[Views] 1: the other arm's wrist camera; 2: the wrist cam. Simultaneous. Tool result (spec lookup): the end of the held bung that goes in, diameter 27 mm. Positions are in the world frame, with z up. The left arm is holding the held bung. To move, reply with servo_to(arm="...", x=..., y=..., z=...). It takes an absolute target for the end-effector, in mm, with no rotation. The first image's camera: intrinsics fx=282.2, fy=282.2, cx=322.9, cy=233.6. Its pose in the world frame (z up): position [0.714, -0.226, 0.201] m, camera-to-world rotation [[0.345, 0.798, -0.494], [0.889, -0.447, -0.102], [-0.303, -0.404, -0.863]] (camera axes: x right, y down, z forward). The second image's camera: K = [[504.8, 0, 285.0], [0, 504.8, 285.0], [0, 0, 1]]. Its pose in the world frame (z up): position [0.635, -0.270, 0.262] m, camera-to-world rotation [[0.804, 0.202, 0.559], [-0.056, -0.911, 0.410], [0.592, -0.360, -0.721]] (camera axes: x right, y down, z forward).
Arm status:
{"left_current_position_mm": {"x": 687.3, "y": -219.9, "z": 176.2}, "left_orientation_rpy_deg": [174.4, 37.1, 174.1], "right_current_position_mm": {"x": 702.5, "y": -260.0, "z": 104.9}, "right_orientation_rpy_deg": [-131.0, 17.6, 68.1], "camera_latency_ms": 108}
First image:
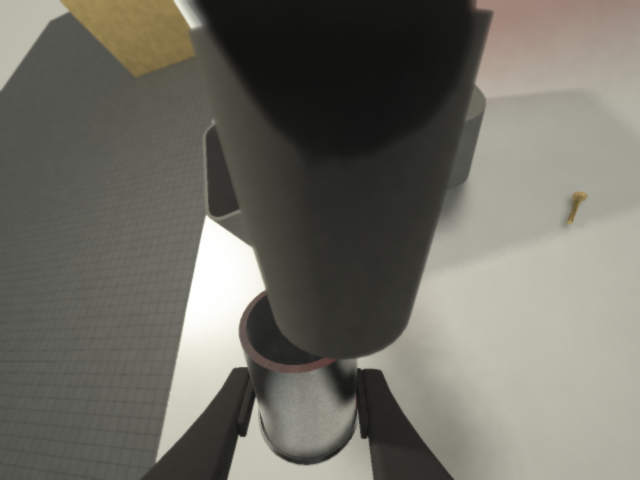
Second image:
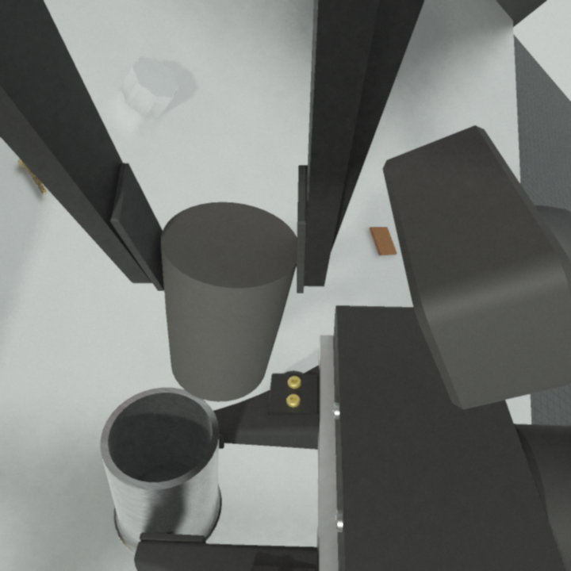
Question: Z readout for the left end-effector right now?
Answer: 176.2
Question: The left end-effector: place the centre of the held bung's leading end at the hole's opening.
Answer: servo_to(arm="left", x=681.2, y=-235.3, z=155.1)
